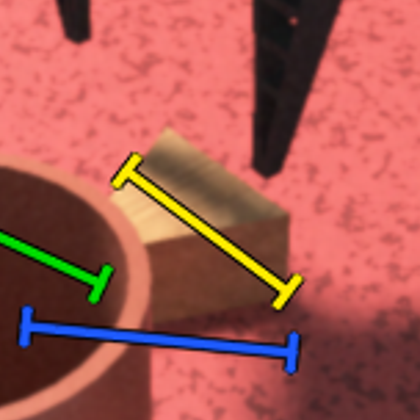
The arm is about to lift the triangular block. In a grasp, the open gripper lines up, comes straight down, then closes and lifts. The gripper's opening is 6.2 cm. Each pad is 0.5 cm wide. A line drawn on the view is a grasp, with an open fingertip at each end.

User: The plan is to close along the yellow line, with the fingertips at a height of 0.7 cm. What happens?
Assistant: It's held firmly, and lifts cleanly.
